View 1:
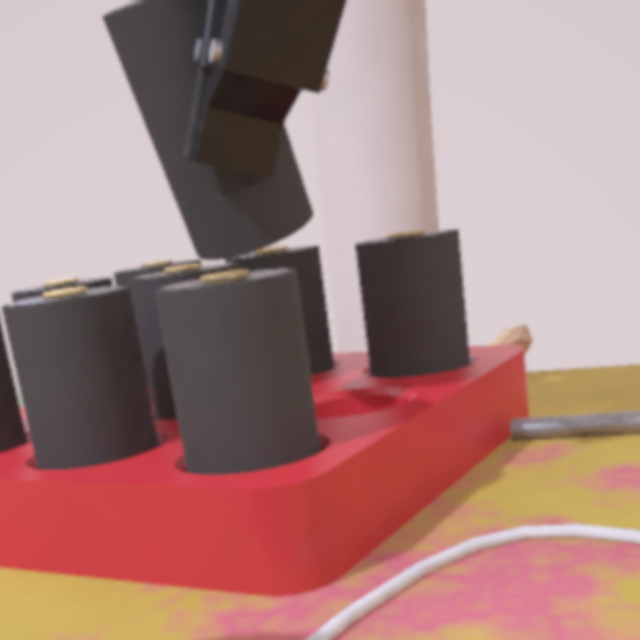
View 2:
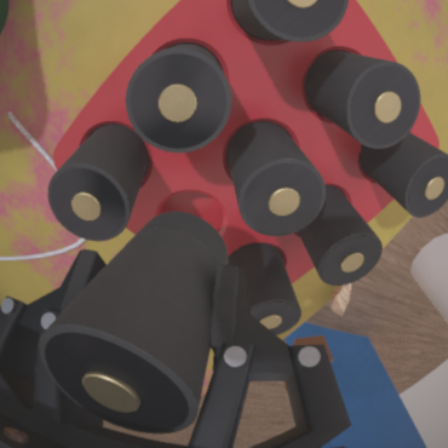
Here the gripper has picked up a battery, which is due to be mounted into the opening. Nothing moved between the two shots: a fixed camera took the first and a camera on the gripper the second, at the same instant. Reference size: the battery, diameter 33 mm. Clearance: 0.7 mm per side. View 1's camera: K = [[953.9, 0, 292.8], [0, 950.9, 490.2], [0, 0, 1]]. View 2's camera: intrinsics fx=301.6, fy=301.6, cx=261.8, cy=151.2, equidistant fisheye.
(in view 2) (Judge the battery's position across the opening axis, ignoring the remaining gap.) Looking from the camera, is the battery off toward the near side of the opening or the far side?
Near side

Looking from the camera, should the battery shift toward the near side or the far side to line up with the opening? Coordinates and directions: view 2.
Far side

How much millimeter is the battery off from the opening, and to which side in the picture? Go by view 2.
3.6 mm to the left

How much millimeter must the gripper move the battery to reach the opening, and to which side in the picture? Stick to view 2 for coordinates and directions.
3.6 mm to the right

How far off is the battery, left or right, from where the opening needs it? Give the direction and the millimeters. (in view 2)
3.6 mm left

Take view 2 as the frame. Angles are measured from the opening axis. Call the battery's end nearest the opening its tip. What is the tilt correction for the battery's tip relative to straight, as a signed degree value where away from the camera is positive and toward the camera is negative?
-13°

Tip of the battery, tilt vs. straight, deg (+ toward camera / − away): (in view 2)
-13°

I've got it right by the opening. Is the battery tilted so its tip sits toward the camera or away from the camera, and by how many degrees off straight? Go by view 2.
Tip away from the camera, 13°

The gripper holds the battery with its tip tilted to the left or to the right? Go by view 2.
The tip is tilted to the right.
